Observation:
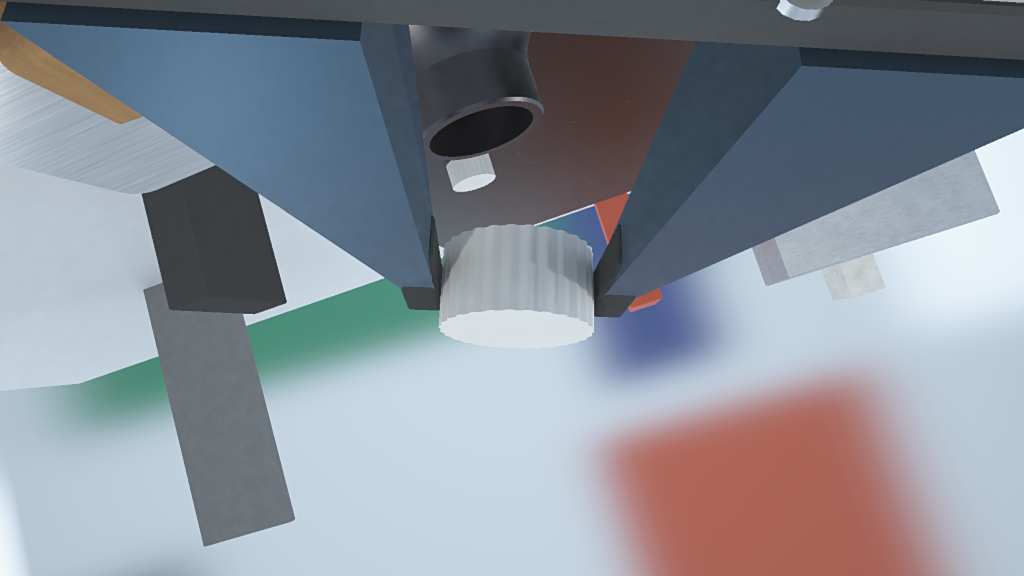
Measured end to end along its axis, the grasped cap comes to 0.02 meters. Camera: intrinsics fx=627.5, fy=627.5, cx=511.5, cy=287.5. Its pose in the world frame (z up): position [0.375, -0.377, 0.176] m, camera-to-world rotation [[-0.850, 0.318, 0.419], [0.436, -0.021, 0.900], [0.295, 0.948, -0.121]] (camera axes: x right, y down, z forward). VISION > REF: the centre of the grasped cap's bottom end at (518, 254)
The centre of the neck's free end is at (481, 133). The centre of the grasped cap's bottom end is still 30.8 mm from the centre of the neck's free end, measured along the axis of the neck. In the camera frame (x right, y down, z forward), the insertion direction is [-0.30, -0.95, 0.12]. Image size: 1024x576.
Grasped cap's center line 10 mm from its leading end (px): (517, 292)
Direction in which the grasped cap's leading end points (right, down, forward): [0.03, -0.95, 0.31]
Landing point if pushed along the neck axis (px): (482, 141)
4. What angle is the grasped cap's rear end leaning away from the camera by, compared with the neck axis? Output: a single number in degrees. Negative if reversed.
-13
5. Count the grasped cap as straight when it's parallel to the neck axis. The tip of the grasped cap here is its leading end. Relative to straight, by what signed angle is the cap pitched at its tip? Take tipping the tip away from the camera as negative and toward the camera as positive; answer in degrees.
-13°
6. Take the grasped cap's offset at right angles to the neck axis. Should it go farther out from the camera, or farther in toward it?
Farther in toward the camera, 6 mm.
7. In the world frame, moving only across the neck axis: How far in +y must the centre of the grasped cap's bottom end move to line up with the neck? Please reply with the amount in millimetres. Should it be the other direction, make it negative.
-5
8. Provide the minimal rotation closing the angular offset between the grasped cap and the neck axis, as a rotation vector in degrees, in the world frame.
[-18, -11, 0]
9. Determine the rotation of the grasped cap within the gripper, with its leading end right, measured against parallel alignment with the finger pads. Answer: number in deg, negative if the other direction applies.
0
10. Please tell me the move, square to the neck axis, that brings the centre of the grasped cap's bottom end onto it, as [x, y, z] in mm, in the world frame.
[-2.7, -5.1, 0.0]
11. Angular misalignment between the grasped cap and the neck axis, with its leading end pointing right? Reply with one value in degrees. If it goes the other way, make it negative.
18
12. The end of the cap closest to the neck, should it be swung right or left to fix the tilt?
It should be swung left.
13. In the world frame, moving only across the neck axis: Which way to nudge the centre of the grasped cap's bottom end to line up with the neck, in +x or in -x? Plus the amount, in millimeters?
3 mm -x
